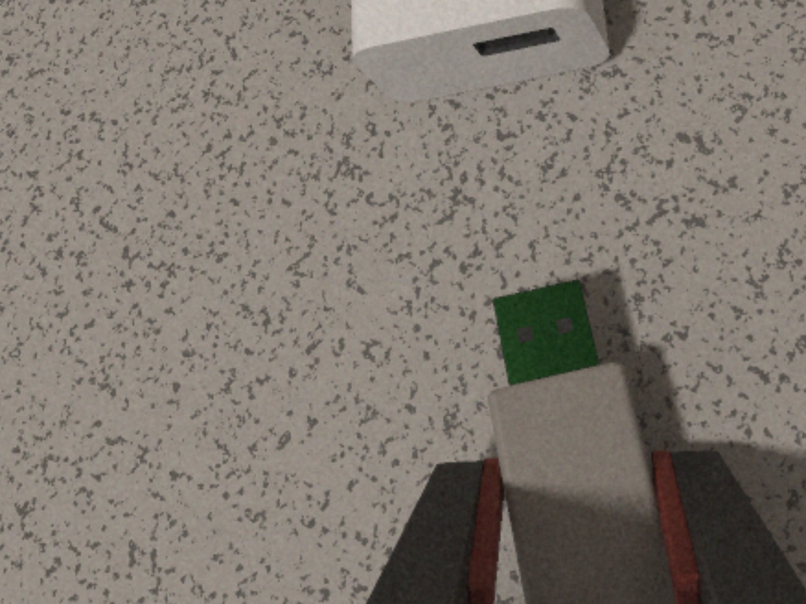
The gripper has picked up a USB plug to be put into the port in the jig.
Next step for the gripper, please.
Swing the USB plug's tail end 6.9° to the left, pivoting on its tip. Roll it 13.6° anticlockwise, as seen from its tail end. Shift the USB plug 2.3 mm nearer to the camera. Then push it straight in.
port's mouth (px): [516, 42]
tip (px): [536, 292]
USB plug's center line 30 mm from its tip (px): [587, 530]
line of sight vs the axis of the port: 64.3°
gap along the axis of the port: 36.5 mm
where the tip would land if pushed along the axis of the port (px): [514, 49]
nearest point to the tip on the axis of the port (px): [539, 288]
